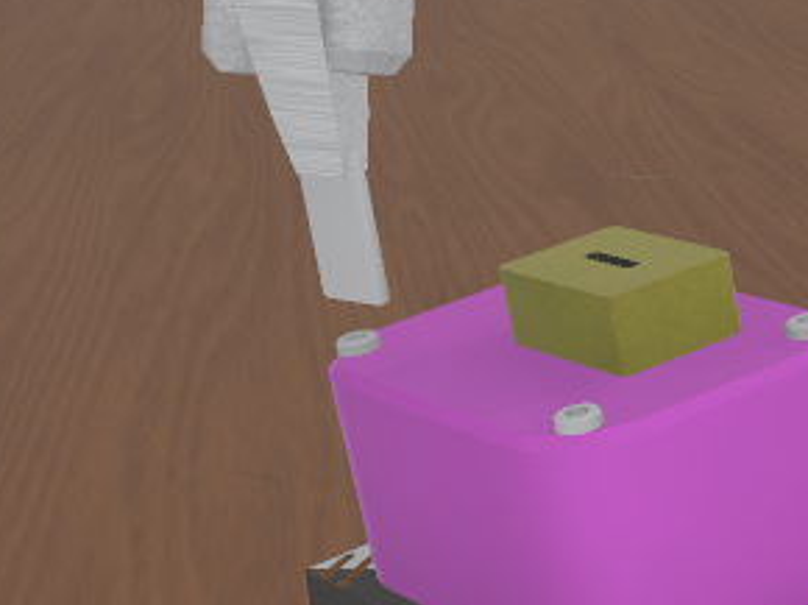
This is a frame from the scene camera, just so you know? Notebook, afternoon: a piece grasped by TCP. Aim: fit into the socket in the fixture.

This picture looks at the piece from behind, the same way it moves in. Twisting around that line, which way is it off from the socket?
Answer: Counterclockwise.
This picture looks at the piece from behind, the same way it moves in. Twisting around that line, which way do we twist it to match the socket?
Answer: Clockwise.
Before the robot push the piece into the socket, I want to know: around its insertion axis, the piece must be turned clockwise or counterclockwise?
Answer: Clockwise
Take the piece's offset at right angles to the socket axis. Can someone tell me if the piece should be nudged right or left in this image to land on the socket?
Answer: It should be nudged right.
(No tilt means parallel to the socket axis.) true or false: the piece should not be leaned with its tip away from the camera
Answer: true
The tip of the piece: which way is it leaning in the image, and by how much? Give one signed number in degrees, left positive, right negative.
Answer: 2°
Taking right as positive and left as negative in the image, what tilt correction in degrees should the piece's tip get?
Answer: 2°
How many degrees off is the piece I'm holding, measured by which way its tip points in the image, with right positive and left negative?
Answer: -2°
